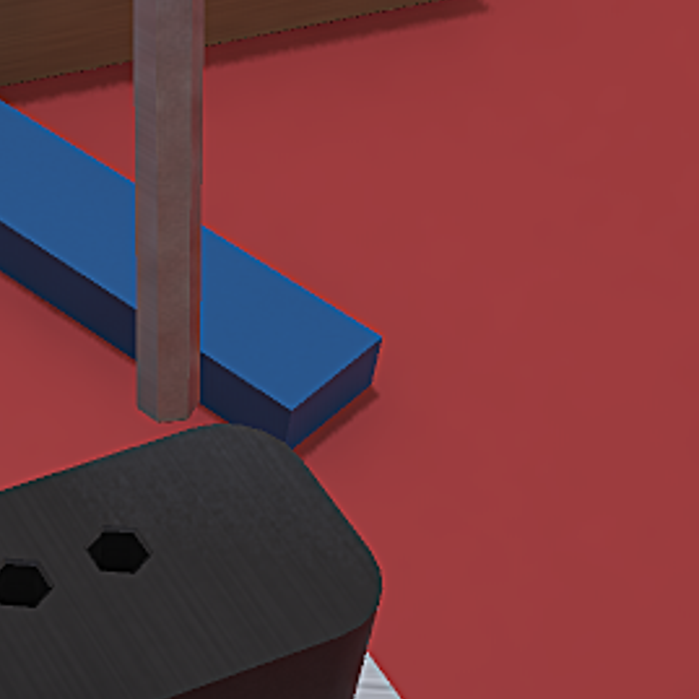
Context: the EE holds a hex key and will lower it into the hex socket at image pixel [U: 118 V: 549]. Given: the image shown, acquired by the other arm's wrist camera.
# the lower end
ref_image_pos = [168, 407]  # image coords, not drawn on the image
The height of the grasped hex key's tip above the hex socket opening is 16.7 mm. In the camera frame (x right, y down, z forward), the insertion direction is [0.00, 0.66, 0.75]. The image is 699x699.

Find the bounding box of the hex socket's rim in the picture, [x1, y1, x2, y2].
[89, 528, 147, 570]

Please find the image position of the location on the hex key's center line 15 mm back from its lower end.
[168, 179]

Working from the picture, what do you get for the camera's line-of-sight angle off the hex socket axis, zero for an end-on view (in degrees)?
41

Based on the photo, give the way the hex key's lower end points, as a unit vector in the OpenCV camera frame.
[0.08, 0.78, 0.62]

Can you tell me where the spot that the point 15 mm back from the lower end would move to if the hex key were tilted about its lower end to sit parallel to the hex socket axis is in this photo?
[197, 208]

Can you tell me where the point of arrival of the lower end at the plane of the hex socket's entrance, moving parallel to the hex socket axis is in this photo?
[141, 594]

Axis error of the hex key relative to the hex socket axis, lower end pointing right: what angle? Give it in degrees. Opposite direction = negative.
6

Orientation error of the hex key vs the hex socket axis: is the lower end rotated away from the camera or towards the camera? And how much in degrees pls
9° towards

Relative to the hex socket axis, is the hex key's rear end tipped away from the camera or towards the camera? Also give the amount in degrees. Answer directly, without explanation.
9° away

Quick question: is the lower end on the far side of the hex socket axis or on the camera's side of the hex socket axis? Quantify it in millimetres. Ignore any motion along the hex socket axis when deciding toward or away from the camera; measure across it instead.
3.4 mm to the camera's side

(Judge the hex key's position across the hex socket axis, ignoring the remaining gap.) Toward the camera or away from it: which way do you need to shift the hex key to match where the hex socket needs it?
Away

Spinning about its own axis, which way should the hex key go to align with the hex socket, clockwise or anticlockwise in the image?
It should go clockwise.
